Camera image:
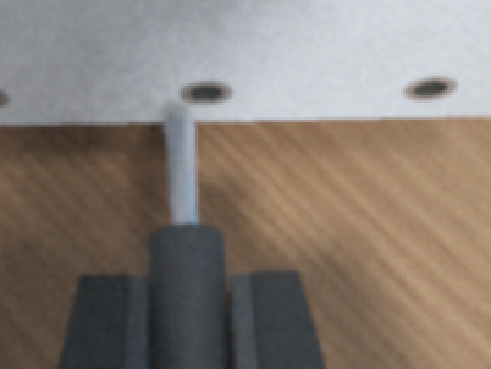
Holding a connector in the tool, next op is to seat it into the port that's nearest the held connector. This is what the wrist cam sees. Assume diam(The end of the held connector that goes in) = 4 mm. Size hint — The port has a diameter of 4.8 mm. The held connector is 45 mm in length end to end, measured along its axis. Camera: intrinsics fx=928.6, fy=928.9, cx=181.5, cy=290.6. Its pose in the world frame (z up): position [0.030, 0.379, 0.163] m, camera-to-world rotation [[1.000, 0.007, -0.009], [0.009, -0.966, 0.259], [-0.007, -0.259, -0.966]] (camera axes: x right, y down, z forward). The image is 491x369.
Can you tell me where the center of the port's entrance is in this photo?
x=206, y=93
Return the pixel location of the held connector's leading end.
x=179, y=117
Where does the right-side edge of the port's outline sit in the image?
x=223, y=92
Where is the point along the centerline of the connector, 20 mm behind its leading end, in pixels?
x=186, y=253
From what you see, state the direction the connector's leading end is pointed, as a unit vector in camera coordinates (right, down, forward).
[-0.04, -0.93, 0.35]
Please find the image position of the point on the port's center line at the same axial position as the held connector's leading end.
x=207, y=128
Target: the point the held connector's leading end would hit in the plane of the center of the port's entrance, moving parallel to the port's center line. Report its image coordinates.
x=178, y=81
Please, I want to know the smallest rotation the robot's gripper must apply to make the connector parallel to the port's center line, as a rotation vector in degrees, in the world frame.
[6, 0, -1]
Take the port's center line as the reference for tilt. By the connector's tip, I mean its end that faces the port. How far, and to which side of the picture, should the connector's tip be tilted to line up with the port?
2° to the right
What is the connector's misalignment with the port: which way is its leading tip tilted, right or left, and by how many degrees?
Left, 2 degrees
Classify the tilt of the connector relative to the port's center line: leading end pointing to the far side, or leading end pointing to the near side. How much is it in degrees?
6 degrees to the far side
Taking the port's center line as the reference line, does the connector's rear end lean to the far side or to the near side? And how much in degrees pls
6 degrees to the near side
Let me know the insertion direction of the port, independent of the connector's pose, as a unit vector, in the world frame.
[-0.03, 1.00, 0.00]
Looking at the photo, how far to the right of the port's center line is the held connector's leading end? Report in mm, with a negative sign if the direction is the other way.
-3.7
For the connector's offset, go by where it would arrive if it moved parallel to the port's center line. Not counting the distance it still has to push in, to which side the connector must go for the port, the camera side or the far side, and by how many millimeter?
To the far side, 3.8 mm.
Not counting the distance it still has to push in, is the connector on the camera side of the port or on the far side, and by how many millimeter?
On the camera side, 3.8 mm.
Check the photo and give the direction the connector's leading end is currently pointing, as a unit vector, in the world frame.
[-0.05, 0.99, -0.10]
